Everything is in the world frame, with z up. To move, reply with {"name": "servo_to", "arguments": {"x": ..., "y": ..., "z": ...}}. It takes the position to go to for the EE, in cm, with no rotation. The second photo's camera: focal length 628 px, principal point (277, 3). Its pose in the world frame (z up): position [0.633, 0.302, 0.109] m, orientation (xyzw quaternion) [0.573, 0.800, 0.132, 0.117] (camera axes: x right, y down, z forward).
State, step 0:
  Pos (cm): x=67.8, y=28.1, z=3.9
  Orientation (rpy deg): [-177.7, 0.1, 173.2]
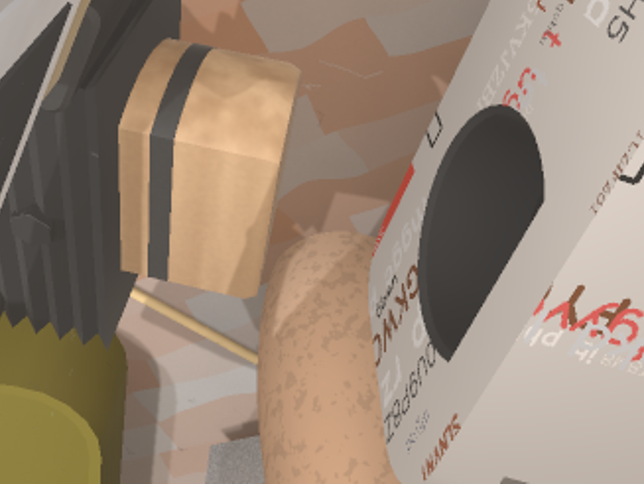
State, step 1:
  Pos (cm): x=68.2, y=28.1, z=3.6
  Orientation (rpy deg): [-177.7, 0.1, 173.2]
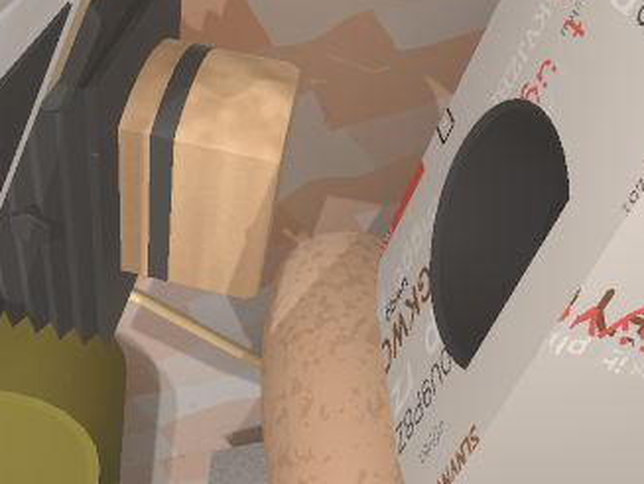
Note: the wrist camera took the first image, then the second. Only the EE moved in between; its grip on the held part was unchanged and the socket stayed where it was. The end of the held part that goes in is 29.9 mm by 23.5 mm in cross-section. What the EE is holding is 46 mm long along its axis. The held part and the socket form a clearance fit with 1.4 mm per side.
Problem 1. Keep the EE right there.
{"name": "servo_to", "arguments": {"x": 68.2, "y": 28.1, "z": 3.6}}
